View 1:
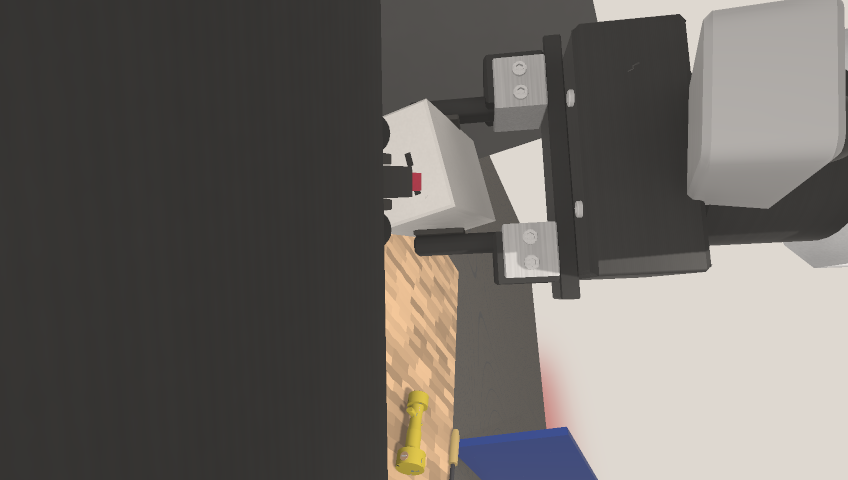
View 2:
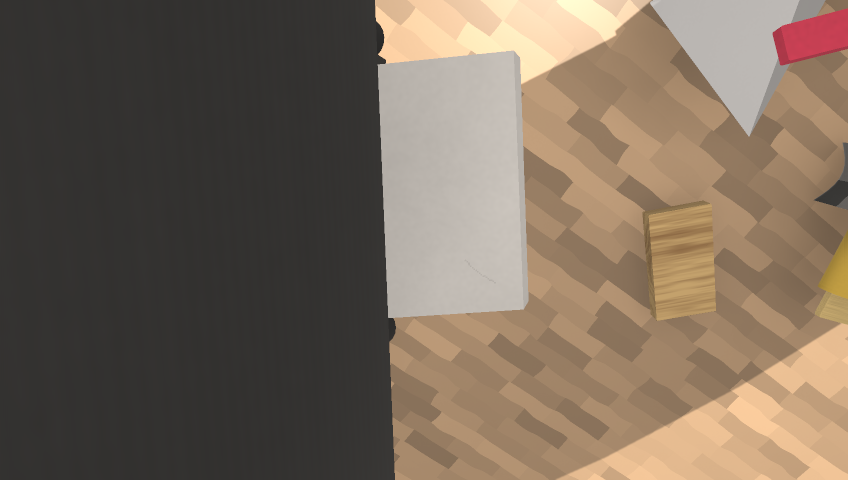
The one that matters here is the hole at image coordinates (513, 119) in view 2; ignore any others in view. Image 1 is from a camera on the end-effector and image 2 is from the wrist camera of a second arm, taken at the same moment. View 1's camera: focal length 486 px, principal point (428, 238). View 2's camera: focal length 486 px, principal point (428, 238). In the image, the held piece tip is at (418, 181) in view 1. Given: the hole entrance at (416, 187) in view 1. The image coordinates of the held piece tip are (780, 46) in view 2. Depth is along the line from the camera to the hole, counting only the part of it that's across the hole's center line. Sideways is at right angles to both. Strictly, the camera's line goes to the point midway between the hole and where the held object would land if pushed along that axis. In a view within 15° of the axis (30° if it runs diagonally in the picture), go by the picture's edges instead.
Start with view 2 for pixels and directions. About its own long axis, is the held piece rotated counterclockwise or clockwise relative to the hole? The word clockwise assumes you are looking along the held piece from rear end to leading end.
clockwise
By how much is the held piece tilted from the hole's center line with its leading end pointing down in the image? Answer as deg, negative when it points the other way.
9
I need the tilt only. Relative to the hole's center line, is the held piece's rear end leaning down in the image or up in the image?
up
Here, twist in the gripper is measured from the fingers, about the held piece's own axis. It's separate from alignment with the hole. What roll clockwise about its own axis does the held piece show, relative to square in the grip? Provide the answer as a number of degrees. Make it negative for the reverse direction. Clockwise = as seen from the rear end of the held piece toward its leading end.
0
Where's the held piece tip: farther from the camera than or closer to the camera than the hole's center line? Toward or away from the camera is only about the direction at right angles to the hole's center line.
closer
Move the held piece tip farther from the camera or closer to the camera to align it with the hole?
farther
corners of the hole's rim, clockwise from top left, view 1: (411, 182), (417, 179), (421, 193), (415, 195)
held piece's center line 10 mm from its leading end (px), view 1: (402, 181)
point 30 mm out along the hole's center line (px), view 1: (369, 170)
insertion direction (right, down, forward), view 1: [0.34, 0.04, 0.94]
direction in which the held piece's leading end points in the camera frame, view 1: [0.30, -0.11, 0.95]
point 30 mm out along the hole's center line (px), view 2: (734, 99)
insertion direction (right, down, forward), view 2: [-0.99, 0.08, 0.07]
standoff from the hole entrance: 28.8 mm
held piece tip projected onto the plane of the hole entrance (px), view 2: (522, 72)
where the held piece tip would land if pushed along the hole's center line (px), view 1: (454, 197)
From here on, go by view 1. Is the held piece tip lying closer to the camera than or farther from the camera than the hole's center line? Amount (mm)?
12.1 mm closer
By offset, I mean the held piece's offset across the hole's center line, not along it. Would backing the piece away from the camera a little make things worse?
No
